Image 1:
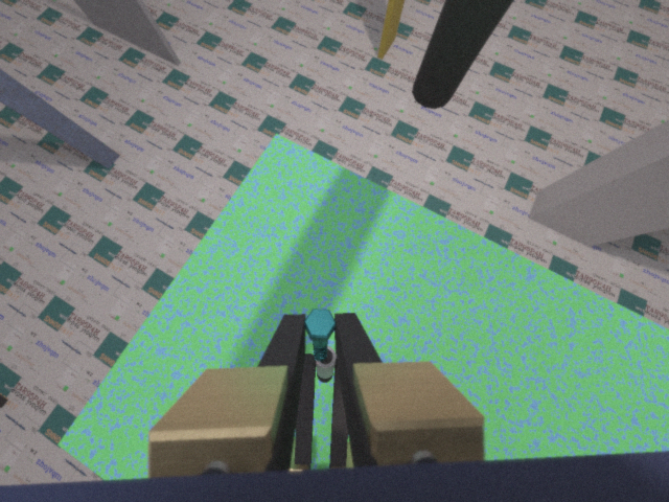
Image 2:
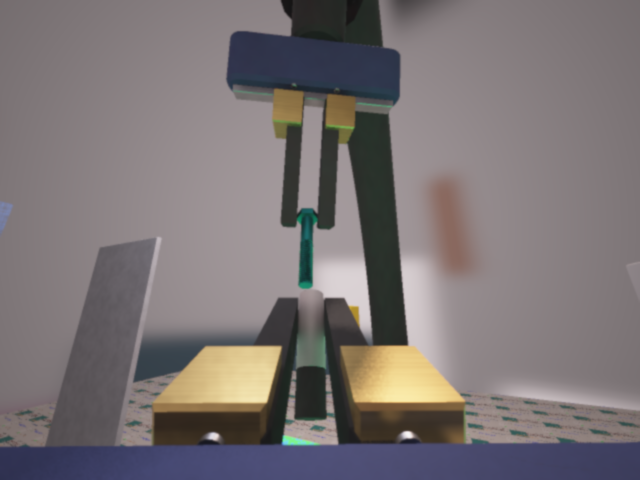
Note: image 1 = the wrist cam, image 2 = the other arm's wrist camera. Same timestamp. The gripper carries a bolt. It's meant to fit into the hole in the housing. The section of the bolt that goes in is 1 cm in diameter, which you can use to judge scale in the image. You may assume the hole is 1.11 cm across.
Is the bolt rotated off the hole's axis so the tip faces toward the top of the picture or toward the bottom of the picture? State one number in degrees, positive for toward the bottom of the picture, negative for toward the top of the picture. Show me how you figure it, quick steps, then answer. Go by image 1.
Tip at [320, 354]
50 mm back along its center line: [320, 331]
If it were straight, that would be at [320, 331]
The difference has a component of 0.0 px toward the top of the picture
At about 1.74 px/mm, that's 0.0 / 1.74 = 0.0 mm
Its tail end leans asin(0.0 / 50) = 0° that way
Final answer: 0
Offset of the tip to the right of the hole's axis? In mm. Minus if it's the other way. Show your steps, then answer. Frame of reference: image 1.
Tip at [320, 354], hole at [325, 356]
Gap along the axis ≈ 5.9 mm
Pushed straight in, it lands at [320, 356]
Its miss has a component of 5.2 px to the left
Scale that way ≈ 1.33 px/mm
Offset = 5.2 / 1.33 = 3.9 mm
Final answer: -3.9
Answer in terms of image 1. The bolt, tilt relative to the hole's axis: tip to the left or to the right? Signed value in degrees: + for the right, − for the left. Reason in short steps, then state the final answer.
Tip at [320, 354]
50 mm back along its center line: [320, 331]
If it were straight, that would be at [320, 331]
The difference has a component of 0.0 px to the right
At about 1.72 px/mm, that's 0.0 / 1.72 = 0.0 mm
Its tail end leans asin(0.0 / 50) = 0° that way
Final answer: 0
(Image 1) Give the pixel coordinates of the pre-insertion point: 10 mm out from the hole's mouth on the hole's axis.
[325, 352]
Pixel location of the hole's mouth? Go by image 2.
[311, 294]
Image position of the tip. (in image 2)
[305, 285]
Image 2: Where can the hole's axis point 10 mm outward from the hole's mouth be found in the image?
[311, 280]
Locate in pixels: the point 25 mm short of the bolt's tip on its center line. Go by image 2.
[306, 254]
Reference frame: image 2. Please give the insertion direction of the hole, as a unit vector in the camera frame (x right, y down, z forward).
[0.01, 0.75, -0.66]
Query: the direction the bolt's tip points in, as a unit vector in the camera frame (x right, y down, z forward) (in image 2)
[0.01, 0.75, -0.66]
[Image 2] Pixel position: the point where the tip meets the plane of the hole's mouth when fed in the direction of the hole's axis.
[305, 294]
